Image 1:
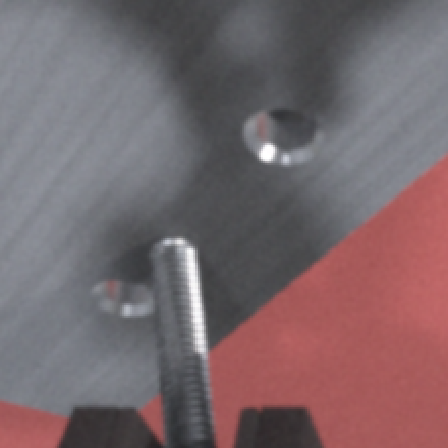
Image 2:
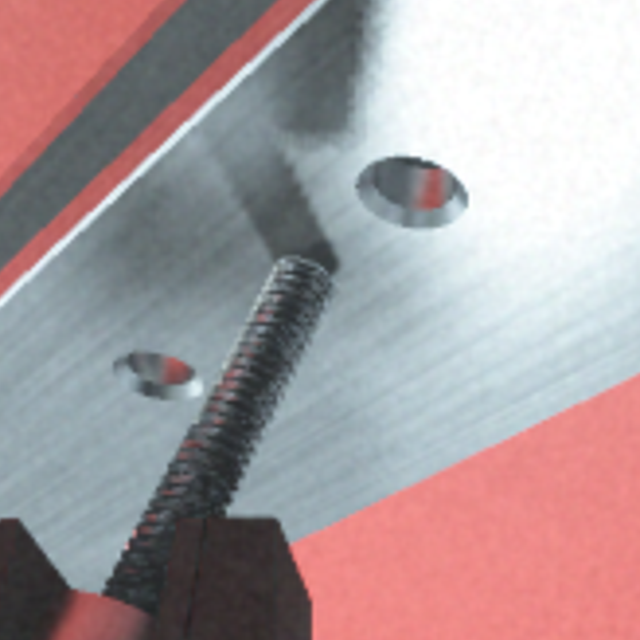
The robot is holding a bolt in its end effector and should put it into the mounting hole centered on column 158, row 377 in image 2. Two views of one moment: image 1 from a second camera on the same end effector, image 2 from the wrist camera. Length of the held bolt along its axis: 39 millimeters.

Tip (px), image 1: (173, 252)
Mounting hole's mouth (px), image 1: (284, 137)
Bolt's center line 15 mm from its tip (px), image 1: (181, 344)
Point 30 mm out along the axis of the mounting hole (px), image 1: (261, 360)
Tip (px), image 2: (307, 276)
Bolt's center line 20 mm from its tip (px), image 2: (207, 470)
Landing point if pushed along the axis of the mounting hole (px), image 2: (309, 269)
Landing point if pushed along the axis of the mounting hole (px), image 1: (173, 248)
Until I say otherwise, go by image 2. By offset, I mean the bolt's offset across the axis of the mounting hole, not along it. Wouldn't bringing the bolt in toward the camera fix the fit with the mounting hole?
No
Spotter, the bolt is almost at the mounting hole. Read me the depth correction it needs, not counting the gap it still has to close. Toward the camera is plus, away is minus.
-25 mm
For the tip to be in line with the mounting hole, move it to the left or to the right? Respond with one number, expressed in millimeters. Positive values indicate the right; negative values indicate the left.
-11
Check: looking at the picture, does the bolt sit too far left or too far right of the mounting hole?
Too far right
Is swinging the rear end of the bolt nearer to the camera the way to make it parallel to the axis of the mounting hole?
Yes
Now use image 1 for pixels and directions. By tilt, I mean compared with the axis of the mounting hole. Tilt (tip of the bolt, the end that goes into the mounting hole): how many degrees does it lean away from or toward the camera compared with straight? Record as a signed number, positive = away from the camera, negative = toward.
5°
